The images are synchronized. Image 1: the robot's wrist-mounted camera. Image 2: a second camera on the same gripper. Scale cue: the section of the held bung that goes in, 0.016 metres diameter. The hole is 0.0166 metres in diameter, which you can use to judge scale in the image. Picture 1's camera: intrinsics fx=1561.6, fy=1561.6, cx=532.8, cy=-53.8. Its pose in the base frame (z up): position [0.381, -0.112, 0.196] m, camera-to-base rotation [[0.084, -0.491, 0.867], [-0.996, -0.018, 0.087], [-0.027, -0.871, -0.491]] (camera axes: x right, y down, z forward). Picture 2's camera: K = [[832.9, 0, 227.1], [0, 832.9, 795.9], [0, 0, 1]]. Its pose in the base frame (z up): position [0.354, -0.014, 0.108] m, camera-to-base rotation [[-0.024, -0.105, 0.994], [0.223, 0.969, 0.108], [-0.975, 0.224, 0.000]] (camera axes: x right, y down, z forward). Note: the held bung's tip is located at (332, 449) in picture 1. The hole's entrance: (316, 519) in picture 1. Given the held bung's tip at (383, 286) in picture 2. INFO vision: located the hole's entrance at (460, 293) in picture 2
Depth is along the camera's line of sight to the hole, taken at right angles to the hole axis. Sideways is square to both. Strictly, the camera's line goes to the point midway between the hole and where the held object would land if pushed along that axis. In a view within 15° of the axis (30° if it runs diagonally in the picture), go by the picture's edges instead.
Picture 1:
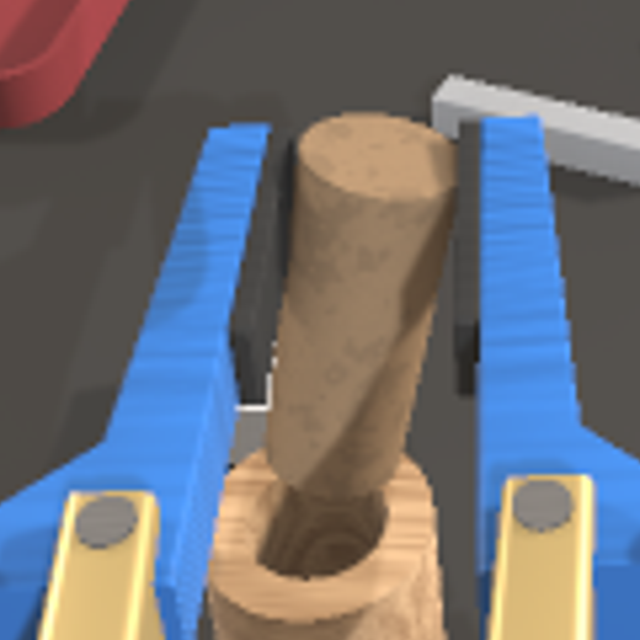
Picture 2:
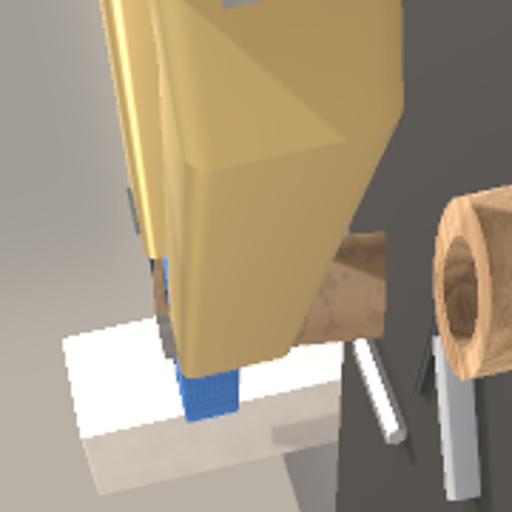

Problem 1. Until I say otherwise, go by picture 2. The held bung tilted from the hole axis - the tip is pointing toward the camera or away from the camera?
Toward

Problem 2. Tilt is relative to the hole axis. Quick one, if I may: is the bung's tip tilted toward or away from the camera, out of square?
Toward

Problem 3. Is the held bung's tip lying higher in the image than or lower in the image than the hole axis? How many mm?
Higher, 3.6 mm

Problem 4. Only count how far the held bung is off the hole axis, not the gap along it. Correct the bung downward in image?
Yes

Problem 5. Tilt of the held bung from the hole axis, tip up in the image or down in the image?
Down

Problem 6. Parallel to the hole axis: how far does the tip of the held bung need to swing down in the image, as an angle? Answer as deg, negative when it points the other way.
-7

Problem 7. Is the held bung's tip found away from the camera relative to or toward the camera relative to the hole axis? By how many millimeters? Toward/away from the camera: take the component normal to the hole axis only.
0.0 mm
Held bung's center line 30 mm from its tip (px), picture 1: (372, 218)
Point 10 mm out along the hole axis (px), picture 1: (308, 458)
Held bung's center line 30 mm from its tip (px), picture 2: (206, 301)
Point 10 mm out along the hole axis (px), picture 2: (402, 306)
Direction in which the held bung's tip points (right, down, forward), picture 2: [0.99, -0.01, -0.13]
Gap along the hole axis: 13.1 mm
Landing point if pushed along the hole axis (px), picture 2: (458, 268)
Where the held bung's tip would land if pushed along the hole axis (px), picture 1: (343, 530)

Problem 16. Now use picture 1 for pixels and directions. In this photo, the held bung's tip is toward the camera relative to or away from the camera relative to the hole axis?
Toward

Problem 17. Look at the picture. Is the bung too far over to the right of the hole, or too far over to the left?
right
